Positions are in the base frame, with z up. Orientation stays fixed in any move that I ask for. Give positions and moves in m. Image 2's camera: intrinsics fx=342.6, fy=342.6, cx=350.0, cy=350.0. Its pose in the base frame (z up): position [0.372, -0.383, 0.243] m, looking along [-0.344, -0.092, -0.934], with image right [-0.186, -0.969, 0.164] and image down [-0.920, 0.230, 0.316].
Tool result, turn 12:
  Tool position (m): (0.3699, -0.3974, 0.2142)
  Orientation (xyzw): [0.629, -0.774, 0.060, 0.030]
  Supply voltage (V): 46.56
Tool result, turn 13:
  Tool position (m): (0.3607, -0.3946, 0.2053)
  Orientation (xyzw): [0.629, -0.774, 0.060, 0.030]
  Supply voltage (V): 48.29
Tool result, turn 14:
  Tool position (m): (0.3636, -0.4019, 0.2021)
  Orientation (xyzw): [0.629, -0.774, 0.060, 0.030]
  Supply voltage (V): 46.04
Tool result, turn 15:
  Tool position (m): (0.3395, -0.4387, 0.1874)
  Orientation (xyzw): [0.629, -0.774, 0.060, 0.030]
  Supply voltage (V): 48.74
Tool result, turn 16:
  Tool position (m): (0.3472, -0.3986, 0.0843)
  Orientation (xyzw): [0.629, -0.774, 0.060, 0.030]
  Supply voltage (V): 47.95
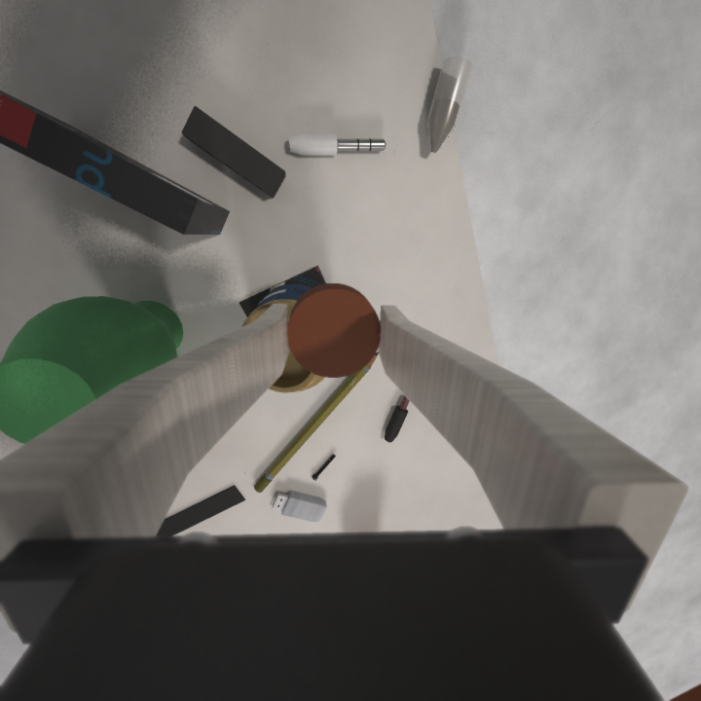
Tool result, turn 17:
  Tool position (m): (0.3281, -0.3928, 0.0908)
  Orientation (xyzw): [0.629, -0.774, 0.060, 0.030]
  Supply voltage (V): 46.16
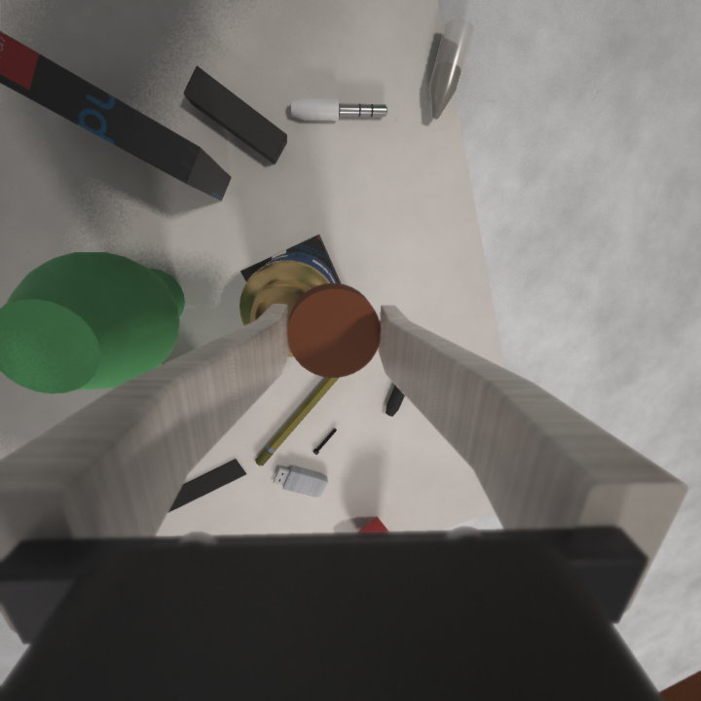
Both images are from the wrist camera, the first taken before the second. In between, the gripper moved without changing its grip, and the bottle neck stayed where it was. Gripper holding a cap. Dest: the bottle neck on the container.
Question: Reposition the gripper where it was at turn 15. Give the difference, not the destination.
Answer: (0.0114, -0.0459, 0.0966)
